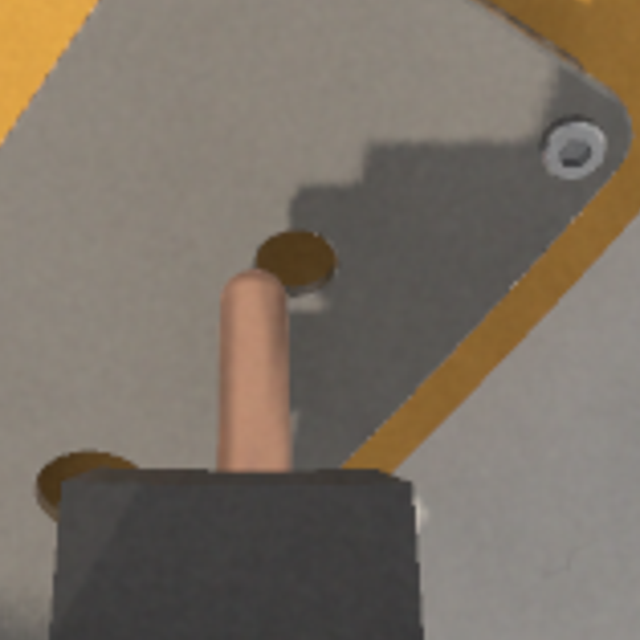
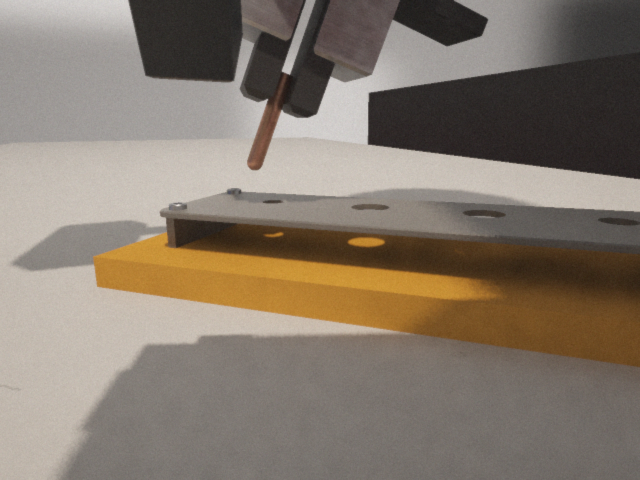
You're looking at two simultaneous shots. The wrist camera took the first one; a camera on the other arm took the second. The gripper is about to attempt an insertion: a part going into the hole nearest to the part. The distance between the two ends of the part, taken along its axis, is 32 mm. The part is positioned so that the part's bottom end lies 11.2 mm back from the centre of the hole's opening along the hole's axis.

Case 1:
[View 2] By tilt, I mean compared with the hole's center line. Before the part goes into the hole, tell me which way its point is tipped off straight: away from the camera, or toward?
Toward

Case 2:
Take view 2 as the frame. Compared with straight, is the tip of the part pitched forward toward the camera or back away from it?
The tip is pitched forward toward the camera.

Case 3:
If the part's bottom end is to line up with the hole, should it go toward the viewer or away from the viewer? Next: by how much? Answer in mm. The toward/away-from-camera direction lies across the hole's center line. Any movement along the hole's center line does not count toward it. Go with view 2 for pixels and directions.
Away, 4.5 mm

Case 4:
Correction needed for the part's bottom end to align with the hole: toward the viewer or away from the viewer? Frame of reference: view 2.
Away

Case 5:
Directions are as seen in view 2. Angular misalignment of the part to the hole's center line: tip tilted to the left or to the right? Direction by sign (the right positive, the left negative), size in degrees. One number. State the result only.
-21.3

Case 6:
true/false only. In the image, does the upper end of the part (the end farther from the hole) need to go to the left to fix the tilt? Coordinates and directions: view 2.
true

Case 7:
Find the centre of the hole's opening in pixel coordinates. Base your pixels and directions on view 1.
(295, 265)

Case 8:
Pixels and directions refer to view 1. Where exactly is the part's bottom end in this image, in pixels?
(253, 275)

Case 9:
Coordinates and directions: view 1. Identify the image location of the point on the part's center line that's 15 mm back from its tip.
(254, 450)

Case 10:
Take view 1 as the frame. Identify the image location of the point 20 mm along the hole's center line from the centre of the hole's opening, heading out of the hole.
(305, 416)

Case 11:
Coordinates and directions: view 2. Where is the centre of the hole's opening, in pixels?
(273, 201)

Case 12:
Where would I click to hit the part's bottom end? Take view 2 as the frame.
(252, 170)

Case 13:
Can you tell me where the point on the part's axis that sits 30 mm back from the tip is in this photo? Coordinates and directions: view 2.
(283, 79)

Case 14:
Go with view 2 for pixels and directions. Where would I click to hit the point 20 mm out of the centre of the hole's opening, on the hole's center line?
(271, 141)

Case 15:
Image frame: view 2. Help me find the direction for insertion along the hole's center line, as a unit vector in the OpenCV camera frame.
[0.01, 0.97, 0.24]

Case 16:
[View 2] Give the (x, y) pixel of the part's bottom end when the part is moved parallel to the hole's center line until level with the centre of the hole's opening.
(253, 204)

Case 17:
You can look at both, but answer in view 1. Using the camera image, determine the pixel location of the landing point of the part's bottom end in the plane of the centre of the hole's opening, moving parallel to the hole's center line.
(252, 199)

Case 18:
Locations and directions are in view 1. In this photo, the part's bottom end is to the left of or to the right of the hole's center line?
Left
